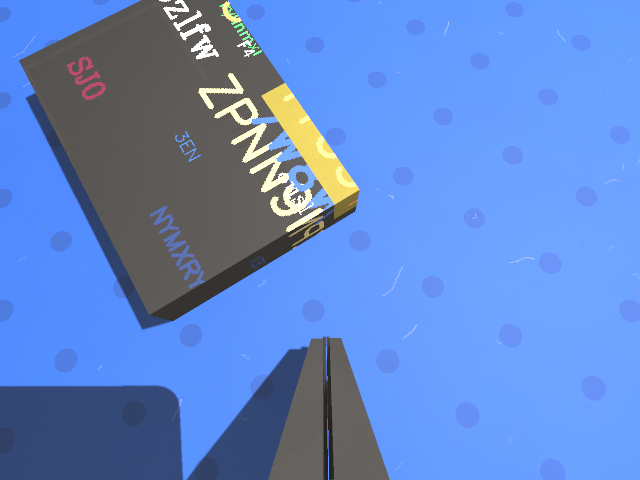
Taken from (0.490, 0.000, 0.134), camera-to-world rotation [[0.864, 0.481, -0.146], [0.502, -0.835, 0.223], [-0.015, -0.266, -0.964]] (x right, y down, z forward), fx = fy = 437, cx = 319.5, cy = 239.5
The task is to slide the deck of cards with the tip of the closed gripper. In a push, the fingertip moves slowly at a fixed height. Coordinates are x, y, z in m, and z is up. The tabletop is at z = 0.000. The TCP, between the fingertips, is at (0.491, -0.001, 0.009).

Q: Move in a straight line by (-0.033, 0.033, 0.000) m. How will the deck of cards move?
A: It slides, and turns counterclockwise by about 10° (seen from above).

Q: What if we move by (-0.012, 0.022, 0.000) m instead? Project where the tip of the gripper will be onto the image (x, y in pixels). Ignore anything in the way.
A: (328, 275)

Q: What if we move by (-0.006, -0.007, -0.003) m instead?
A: (294, 376)
